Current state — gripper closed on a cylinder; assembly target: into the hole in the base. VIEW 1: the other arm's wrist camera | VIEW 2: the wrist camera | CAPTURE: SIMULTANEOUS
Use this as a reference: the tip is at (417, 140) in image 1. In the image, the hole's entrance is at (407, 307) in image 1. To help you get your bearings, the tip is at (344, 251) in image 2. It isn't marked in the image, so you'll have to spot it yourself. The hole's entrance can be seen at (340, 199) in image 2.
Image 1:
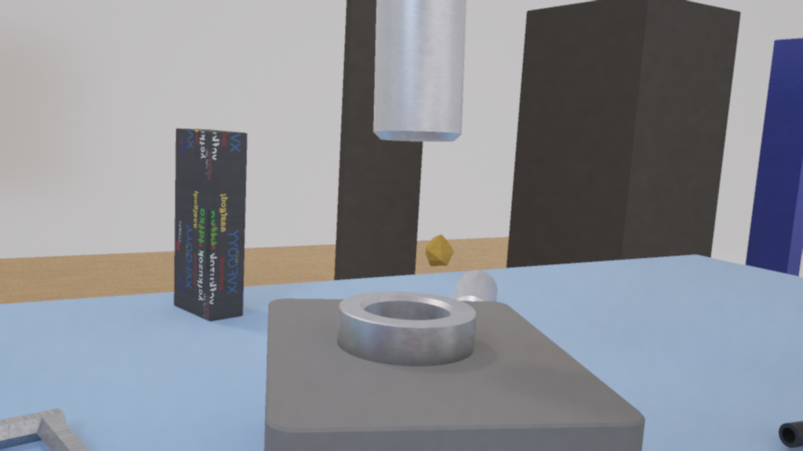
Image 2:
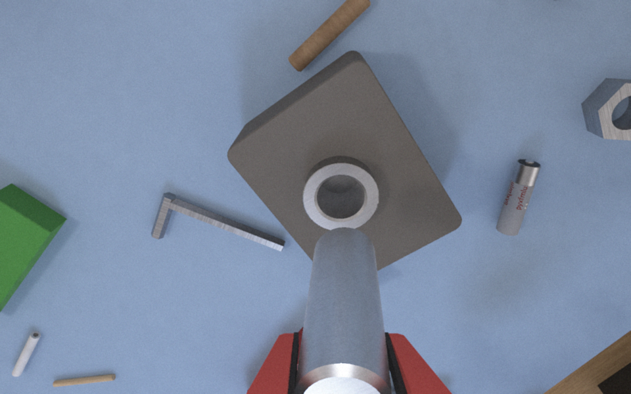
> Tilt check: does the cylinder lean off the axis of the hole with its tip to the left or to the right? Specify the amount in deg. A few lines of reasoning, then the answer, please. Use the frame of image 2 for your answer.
Tip at (344, 251)
50 mm back along its center line: (343, 339)
If it were straight, that would be at (351, 345)
The difference has a component of 7.7 px to the left
At about 3.33 px/mm, that's 7.7 / 3.33 = 2.3 mm
Its tail end leans asin(2.3 / 50) = 3° that way, so its tip points to the right
Final answer: Right, 3°
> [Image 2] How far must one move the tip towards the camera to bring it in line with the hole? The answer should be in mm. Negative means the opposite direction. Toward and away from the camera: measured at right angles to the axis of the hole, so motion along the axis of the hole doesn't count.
0.1
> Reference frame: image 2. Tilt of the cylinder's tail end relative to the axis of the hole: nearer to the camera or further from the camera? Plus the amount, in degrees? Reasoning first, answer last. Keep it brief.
If it were straight, the cylinder would be seen about 34° from end-on
It's seen about 32° from end-on
Its tail end leans 34 - 32 = 2° nearer to the camera, so its tip points further from the camera
Final answer: Nearer, 2°
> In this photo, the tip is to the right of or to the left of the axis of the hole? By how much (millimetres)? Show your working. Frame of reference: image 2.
Tip at (344, 251), hole at (340, 199)
Gap along the axis ≈ 48.7 mm
Pushed straight in, it lands at (340, 199)
Its miss has a component of 0.2 px to the left
Scale that way ≈ 1.9 px/mm
Offset = 0.2 / 1.9 = 0.1 mm
Final answer: Left, 0.1 mm
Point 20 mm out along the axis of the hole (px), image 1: (411, 239)
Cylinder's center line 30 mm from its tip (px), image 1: (420, 32)
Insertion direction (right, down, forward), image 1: [-0.06, 0.99, 0.15]
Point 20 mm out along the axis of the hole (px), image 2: (342, 217)
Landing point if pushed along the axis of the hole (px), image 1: (407, 307)
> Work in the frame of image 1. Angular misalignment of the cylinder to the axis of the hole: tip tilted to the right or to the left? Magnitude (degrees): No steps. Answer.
Right, 2°
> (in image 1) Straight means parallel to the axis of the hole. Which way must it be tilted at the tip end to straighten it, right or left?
left
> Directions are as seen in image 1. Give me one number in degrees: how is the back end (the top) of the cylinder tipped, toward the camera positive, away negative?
-3°
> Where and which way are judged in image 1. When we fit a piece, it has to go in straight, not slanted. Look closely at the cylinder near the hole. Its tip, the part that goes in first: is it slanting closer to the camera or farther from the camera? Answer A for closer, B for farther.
A
